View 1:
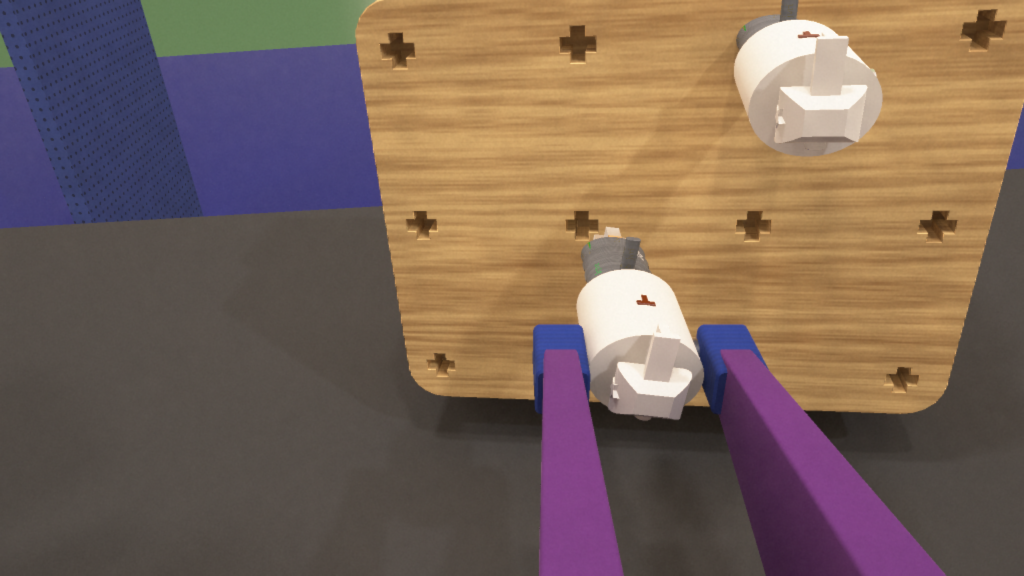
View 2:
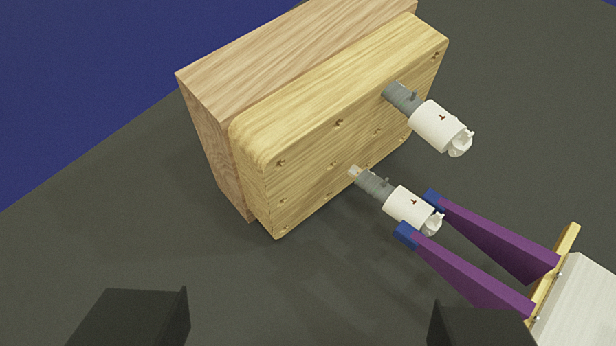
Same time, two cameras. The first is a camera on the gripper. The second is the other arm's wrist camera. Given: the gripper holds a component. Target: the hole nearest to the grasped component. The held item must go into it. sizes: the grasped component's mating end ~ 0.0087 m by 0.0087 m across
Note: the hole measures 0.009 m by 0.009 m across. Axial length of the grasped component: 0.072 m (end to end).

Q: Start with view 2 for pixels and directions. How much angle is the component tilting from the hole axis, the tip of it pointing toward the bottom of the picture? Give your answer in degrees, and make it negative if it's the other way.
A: 9
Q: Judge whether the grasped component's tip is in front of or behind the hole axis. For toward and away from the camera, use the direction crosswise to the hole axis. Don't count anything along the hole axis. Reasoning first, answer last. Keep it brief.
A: View 2: tip at [350, 169], hole at [332, 165]
View 1: tip at [609, 241], hole at [581, 226]
Let g be the gap along the axis, d the offset away from view 2's camera, and s the offset downward in view 2
s ≈ -7.7 mm
In view 2 it looks 11.6 mm out along the axis: 0.94 g + 0.34 d = 11.6
In view 1 it looks 3.0 mm out along the axis: 0.44 g + 0.74 d + 0.51 s = 3.0
Solving: g = 11.4 mm, d = 2.6 mm
=> behind
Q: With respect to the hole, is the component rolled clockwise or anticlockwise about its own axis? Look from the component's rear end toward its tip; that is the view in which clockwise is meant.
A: clockwise
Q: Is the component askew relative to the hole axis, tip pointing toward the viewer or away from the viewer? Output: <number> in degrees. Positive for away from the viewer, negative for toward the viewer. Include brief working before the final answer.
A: If it were straight, the component would be seen about 72° from end-on
It's seen about 75° from end-on
Its rear end leans 75 - 72 = 3° away from the viewer, so its tip points toward the viewer
=> -3
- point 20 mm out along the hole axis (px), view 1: [576, 259]
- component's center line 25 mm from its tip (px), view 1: [620, 285]
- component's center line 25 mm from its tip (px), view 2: [379, 188]
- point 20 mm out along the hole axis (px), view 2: [350, 183]
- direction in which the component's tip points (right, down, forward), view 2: [-0.76, -0.56, 0.34]
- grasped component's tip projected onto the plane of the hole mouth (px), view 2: [340, 158]
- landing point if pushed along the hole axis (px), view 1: [610, 223]
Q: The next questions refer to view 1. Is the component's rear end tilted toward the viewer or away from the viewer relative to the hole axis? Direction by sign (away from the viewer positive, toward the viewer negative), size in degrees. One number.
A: -3
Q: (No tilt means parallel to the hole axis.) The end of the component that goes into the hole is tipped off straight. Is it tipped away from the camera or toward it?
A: away
